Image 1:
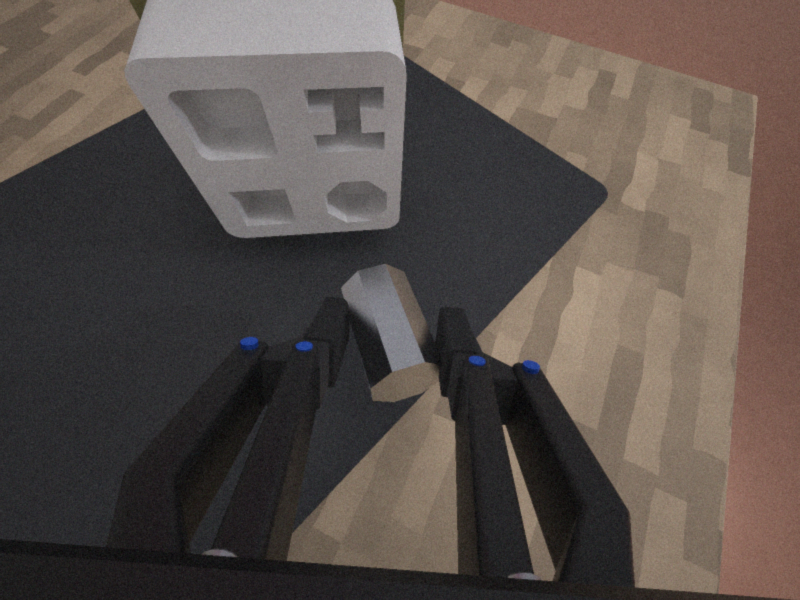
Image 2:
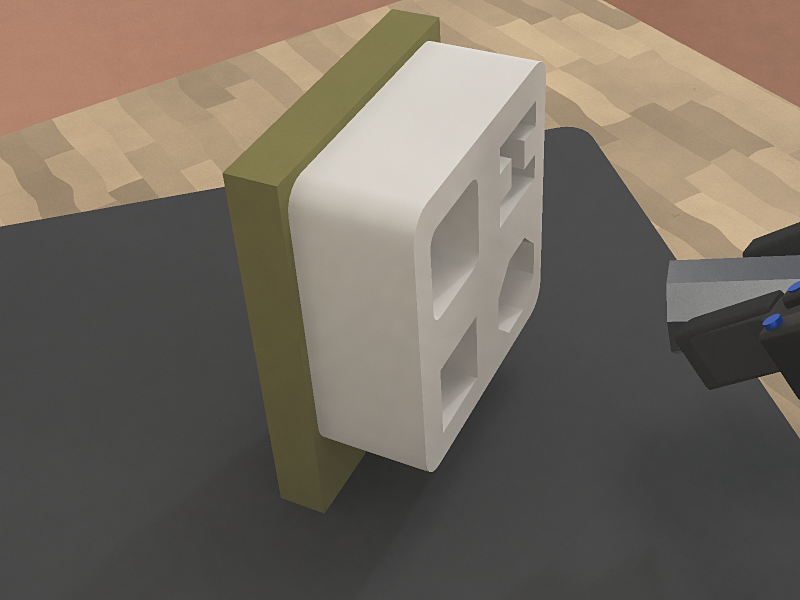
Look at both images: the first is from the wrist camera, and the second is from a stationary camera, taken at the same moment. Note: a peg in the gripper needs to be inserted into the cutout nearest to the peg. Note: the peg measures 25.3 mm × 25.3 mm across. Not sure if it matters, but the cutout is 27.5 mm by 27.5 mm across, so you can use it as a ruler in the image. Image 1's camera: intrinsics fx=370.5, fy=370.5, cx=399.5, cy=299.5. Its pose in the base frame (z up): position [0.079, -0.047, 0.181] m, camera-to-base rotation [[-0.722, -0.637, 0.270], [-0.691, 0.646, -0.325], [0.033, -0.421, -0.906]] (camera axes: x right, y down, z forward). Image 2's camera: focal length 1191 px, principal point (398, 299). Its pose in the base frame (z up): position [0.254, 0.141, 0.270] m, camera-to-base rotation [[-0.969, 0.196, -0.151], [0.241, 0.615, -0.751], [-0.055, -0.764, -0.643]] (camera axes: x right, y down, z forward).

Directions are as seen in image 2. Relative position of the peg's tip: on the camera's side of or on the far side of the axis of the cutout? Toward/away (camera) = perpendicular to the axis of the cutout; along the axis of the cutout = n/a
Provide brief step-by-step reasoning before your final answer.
Image 2: tip at (672, 307), cutout at (516, 285)
Image 1: tip at (373, 288), cutout at (356, 203)
Let g be the gap along the axis, d the offset away from image 2's camera, and s the offset downward in image 2
s ≈ -5.1 mm
In image 2 it looks 43.8 mm out along the axis: 0.96 g + 0.28 d = 43.8
In image 1 it looks 4.6 mm across the axis (right is positive): 0.77 d - 0.64 s = 4.6
Solving: g = 45.1 mm, d = 1.7 mm
Answer: Far side
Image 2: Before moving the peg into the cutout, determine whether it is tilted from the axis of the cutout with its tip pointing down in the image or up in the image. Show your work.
Tip at (672, 307)
10 mm back along its center line: (709, 306)
If it were straight, that would be at (707, 316)
The difference has a component of 10.1 px up in the image
At about 3.6 px/mm, that's 10.1 / 3.6 = 2.8 mm
Its tail end leans asin(2.8 / 10) = 16° that way, so its tip points down in the image
Answer: Down
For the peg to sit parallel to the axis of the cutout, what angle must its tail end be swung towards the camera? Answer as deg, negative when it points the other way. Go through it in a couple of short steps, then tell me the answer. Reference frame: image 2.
If it were straight, the peg would be seen about 81° from end-on
It's seen about 83° from end-on
Its tail end leans 83 - 81 = 2° away from the camera, so its tip points towards the camera
Answer: +2
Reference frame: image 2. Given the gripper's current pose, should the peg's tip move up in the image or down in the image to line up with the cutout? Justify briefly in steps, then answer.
Tip at (672, 307), cutout at (516, 285)
Gap along the axis ≈ 45.2 mm
Pushed straight in, it lands at (522, 269)
Its miss has a component of 17.5 px up in the image
Scale that way ≈ 3.4 px/mm
Offset = 17.5 / 3.4 = 5.1 mm
Answer: Down
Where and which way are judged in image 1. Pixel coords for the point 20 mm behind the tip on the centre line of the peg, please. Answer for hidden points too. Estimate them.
(388, 329)
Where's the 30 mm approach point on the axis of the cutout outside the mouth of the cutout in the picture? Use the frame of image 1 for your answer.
(360, 259)
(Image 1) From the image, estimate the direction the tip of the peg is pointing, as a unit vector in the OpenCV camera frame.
[-0.31, -0.77, 0.56]
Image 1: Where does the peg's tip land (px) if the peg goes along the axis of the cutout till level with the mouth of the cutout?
(366, 198)
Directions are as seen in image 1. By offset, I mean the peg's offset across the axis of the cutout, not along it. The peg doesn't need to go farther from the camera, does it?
Yes, it does.
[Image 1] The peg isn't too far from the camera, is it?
No, it isn't.
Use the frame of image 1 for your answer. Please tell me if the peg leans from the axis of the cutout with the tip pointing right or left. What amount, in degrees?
12° left
